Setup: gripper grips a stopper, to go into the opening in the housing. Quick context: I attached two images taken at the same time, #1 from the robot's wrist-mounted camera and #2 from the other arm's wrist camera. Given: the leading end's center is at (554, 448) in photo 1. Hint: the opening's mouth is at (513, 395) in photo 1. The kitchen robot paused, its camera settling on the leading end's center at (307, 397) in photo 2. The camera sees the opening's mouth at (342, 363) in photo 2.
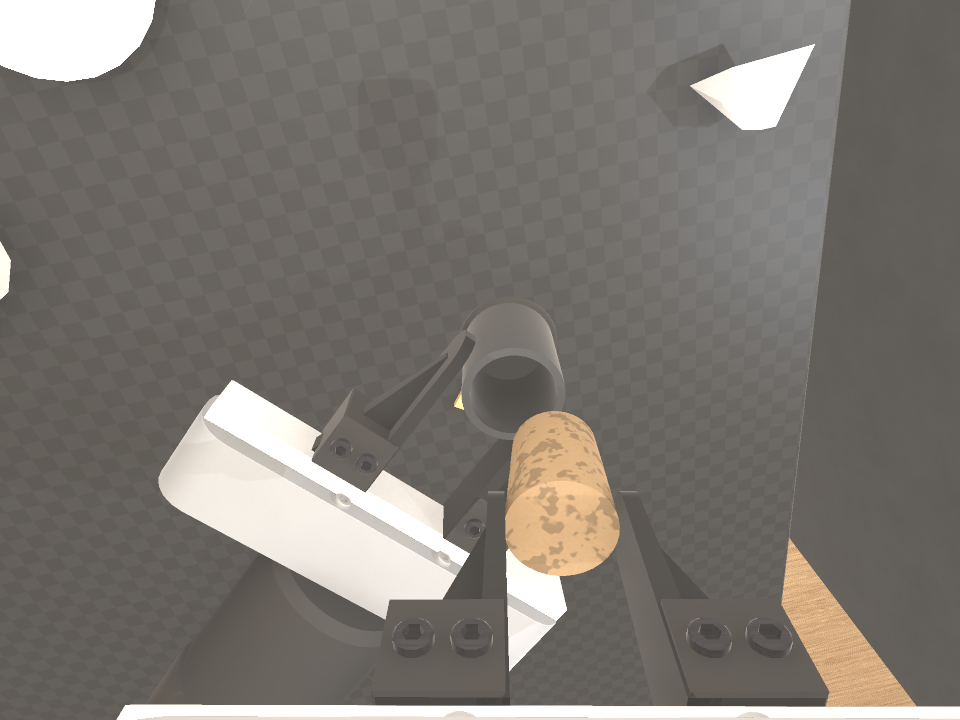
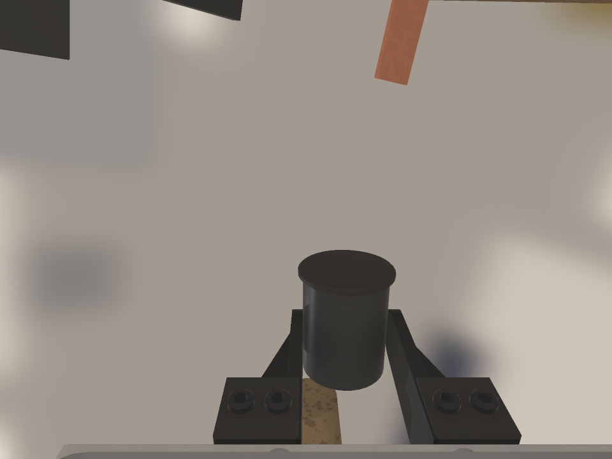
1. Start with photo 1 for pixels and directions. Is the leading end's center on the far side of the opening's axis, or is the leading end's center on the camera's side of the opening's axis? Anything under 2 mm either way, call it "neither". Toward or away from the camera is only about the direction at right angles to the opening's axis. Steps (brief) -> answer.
Photo 1: leading end at (554, 448), opening at (513, 395)
Photo 2: leading end at (307, 397), opening at (342, 363)
Let g be the gap along the axis, d the offset away from photo 1's camera, and s the offset to the right in photo 1
s ≈ 7.9 mm
In photo 1 it looks 13.4 mm out along the axis: 0.47 g + 0.88 d - 0.04 s = 13.4
In photo 2 it looks 11.8 mm out along the axis: 0.8 g + 0.46 d - 0.38 s = 11.8
Solving: g = 13.8 mm, d = 8.2 mm
Answer: far side
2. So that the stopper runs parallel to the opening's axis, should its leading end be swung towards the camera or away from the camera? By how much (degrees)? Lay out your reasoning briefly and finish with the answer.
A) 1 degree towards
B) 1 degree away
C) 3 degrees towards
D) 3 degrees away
Leading end at (554, 448)
30 mm back along its center line: (561, 526)
If it were straight, that would be at (569, 530)
The difference has a component of 5.5 px towards the camera
At about 4.07 px/mm, that's 5.5 / 4.07 = 1.4 mm
Its tail end leans asin(1.4 / 30) = 3° that way, so its leading end points away from the camera
Answer: C
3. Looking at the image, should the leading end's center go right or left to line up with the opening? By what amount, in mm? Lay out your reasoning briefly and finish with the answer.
Leading end at (554, 448), opening at (513, 395)
Gap along the axis ≈ 13.7 mm
Pushed straight in, it lands at (548, 419)
Its miss has a component of 31.3 px right
Scale that way ≈ 3.94 px/mm
Offset = 31.3 / 3.94 = 7.9 mm
Answer: 7.9 mm left
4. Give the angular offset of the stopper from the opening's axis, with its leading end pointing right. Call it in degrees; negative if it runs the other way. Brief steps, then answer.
Leading end at (554, 448)
30 mm back along its center line: (561, 526)
If it were straight, that would be at (569, 530)
The difference has a component of 8.0 px left
At about 5.13 px/mm, that's 8.0 / 5.13 = 1.6 mm
Its tail end leans asin(1.6 / 30) = 3° that way, so its leading end points right
Answer: 3
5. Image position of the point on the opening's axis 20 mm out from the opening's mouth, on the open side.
(517, 437)
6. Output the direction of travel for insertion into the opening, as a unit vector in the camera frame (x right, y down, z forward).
[0.00, -0.42, 0.91]
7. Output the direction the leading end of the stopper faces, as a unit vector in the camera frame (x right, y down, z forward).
[0.06, -0.38, 0.92]
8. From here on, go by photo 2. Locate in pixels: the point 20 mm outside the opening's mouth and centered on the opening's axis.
(341, 411)
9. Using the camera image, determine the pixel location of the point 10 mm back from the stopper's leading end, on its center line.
(309, 420)
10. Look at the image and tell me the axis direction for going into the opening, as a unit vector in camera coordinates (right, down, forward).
[0.00, -0.94, -0.33]
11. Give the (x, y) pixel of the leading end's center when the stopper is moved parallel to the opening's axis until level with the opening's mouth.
(307, 363)
